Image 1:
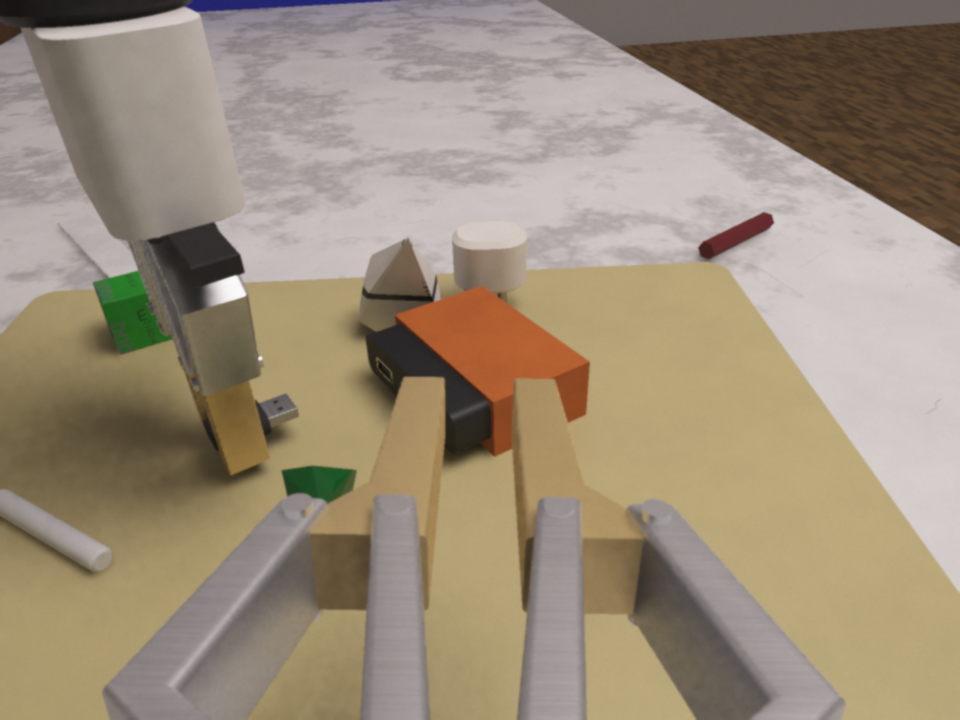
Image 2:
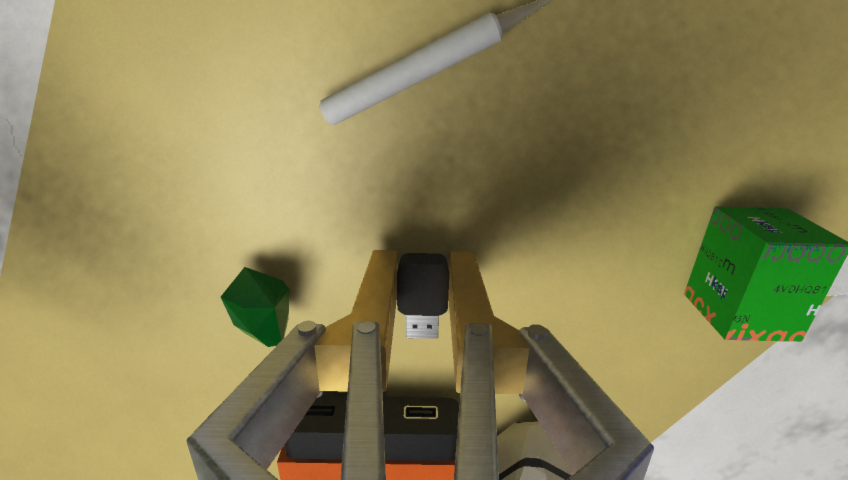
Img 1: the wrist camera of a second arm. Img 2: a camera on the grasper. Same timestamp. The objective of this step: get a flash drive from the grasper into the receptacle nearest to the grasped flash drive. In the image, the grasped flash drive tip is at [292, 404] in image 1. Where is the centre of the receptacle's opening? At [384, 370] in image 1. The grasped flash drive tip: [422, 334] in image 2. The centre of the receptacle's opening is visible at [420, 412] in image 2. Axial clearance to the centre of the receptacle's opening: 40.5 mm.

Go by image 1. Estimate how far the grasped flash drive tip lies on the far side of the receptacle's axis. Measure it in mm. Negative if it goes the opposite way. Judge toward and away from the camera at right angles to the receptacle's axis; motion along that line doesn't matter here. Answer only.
0.1
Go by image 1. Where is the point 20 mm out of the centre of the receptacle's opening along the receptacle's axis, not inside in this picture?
[340, 386]
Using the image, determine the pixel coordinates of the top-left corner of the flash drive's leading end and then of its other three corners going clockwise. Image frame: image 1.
[286, 392], [297, 407], [299, 417], [288, 401]
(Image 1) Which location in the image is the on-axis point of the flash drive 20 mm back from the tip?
[243, 423]
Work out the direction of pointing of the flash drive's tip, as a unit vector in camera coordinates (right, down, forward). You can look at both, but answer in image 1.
[0.84, -0.33, 0.44]
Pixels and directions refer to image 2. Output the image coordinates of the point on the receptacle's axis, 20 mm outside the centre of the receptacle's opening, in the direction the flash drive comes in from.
[421, 376]
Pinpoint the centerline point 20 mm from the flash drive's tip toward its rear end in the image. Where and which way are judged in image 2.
[422, 290]
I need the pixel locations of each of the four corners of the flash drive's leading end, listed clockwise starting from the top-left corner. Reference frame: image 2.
[406, 330], [438, 331], [438, 339], [405, 338]
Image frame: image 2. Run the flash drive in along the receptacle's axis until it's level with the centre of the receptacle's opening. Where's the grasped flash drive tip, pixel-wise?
[420, 411]
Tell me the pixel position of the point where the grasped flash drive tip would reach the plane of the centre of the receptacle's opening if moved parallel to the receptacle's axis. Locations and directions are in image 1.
[384, 370]
